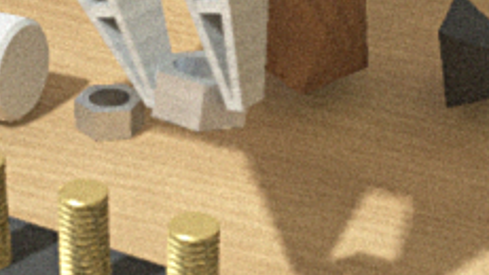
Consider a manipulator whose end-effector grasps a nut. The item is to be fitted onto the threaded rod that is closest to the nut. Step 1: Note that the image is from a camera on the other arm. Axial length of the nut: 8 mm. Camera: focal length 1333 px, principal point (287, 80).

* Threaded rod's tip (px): (193, 224)
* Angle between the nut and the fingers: 24°

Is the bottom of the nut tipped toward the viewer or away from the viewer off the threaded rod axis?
Toward

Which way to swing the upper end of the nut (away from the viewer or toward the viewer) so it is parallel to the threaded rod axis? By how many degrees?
Toward, 6°

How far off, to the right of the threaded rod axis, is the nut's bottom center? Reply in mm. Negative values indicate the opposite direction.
+0.5
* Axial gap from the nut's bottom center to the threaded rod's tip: 23.3 mm
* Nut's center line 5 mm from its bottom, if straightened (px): (197, 87)

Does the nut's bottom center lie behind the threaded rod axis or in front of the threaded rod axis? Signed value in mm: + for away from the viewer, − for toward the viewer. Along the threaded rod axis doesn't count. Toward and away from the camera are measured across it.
-0.5
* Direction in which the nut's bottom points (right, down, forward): [-0.15, 0.93, 0.32]
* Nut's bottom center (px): (197, 112)
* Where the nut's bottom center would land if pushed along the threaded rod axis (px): (196, 225)

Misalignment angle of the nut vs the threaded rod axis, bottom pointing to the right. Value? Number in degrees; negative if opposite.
-7

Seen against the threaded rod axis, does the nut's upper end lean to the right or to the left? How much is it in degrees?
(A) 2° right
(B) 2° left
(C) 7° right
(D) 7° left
C
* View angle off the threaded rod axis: 58°
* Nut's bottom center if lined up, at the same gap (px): (194, 111)
